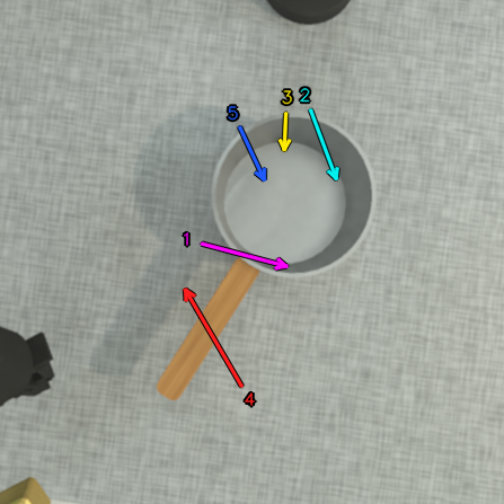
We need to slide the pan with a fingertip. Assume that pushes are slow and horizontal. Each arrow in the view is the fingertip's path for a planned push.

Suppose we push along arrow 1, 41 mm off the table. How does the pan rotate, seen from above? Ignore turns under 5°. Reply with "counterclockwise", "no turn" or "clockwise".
counterclockwise

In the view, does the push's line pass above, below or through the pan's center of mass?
Below it

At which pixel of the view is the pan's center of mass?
(282, 208)
